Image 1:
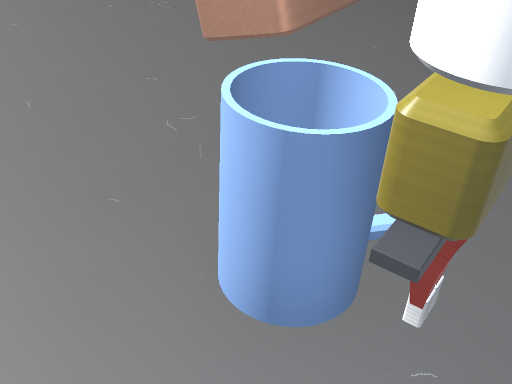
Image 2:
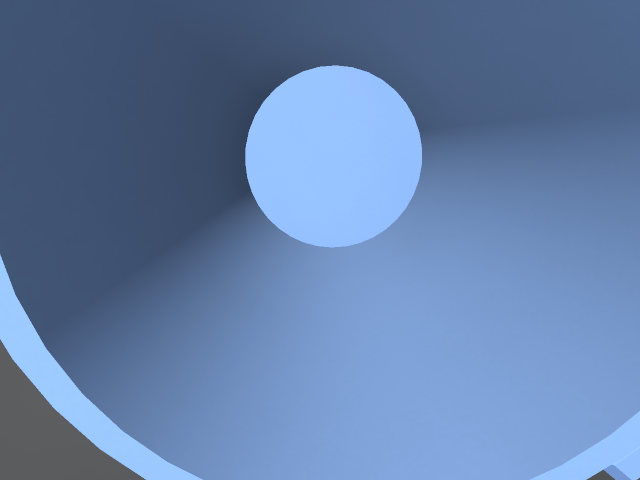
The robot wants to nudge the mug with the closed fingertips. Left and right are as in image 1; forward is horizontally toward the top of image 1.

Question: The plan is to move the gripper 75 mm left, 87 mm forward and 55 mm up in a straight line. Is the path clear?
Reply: No
